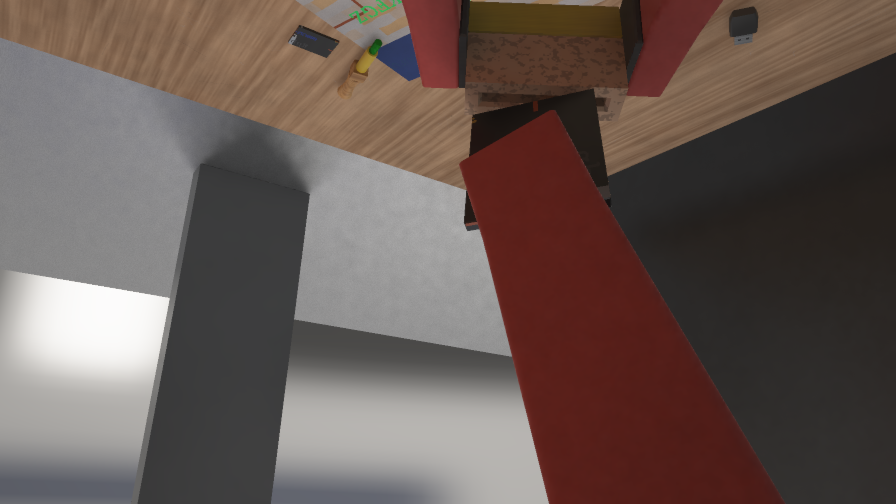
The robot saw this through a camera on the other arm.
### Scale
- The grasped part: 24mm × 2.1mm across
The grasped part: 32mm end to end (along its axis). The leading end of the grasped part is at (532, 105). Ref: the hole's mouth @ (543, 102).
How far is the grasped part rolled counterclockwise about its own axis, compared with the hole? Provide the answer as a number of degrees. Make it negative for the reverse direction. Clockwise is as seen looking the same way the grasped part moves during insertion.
18

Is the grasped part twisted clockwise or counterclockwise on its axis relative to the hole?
Counterclockwise

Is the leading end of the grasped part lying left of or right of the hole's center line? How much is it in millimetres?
2.1 mm left

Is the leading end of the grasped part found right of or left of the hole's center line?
Left

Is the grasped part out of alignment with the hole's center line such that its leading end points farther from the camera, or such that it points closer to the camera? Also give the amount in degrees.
14° farther

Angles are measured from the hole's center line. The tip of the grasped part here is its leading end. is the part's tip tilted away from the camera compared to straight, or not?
yes

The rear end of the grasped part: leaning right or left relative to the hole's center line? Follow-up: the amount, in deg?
1° right

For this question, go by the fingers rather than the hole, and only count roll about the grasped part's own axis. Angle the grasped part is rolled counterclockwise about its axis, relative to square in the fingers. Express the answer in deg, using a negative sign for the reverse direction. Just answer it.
-11
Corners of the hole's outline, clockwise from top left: (482, 95), (607, 100), (604, 109), (481, 104)
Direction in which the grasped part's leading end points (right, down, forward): [0.07, -0.71, 0.70]
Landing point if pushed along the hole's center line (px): (532, 102)
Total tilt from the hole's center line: 14°
